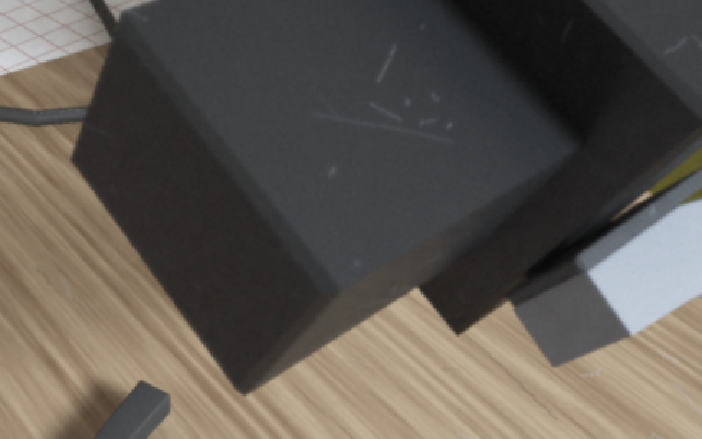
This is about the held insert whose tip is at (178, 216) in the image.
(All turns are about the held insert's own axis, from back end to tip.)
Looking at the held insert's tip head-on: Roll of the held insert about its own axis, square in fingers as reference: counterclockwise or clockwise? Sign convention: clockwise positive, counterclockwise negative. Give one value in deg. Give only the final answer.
-7.8
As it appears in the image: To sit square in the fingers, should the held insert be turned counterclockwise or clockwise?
Clockwise
